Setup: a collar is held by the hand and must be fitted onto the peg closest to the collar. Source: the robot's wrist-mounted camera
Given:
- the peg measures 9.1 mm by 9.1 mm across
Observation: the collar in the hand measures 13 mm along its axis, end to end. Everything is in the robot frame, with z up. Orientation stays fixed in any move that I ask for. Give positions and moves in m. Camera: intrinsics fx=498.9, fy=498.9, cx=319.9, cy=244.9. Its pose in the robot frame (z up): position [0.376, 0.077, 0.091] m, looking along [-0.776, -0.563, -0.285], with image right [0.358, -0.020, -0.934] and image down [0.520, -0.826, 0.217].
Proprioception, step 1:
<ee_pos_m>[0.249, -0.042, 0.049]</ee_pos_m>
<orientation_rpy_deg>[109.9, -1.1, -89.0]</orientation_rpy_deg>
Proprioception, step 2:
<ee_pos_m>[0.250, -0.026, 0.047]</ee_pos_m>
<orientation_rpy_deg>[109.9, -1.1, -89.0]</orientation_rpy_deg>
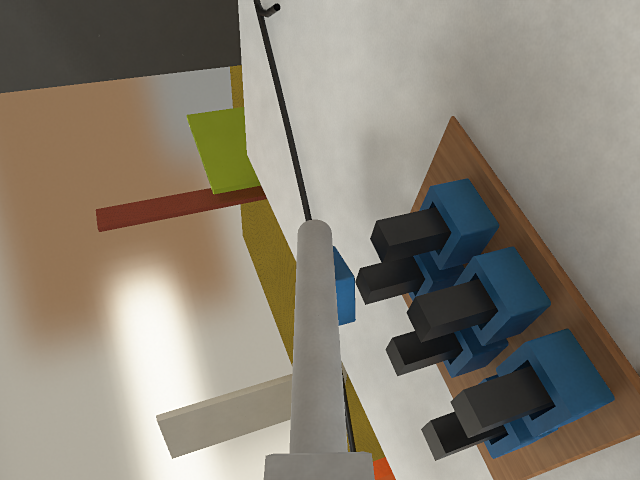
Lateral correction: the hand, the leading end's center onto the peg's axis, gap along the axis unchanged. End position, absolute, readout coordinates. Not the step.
[0.253, -0.027, 0.047]
